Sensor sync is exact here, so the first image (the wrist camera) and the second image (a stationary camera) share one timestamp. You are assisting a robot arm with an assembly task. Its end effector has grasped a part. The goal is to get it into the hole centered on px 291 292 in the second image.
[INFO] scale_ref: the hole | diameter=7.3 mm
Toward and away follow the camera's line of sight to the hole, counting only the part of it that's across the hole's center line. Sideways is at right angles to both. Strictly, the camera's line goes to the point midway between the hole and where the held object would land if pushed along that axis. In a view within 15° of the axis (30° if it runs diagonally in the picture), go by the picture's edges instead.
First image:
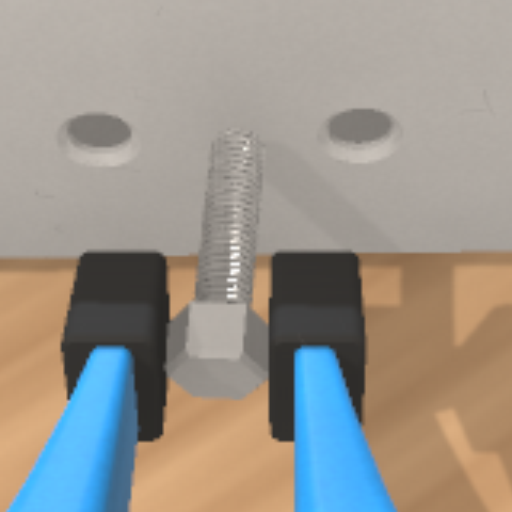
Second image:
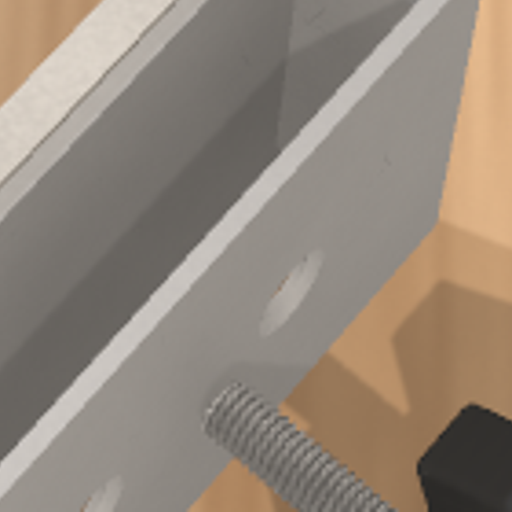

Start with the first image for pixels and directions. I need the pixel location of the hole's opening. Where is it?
(360, 136)
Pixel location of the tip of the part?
(237, 145)
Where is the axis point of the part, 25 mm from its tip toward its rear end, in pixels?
(218, 344)
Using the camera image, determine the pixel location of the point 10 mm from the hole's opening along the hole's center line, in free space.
(363, 209)
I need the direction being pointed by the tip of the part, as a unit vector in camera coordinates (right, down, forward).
[0.06, -0.85, 0.53]
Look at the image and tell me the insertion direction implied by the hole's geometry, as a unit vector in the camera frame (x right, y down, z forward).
[0.00, -0.85, 0.53]
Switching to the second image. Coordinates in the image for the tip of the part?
(220, 404)
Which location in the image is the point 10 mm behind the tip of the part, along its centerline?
(307, 477)
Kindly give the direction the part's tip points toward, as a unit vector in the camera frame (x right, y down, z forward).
[-0.72, -0.54, 0.44]
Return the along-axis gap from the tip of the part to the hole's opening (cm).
0.23 cm
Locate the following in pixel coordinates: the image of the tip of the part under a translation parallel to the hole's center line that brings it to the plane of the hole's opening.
(200, 388)
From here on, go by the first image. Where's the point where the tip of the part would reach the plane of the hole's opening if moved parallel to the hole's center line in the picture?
(238, 129)
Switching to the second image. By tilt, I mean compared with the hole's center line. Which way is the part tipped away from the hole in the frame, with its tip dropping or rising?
rising
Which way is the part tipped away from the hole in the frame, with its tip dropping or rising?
rising
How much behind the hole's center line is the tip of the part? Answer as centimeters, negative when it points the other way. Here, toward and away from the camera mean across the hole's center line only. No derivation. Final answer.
-0.70
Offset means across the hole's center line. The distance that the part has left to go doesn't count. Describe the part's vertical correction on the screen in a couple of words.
Move it up
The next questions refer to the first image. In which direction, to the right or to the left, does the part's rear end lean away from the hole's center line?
Left
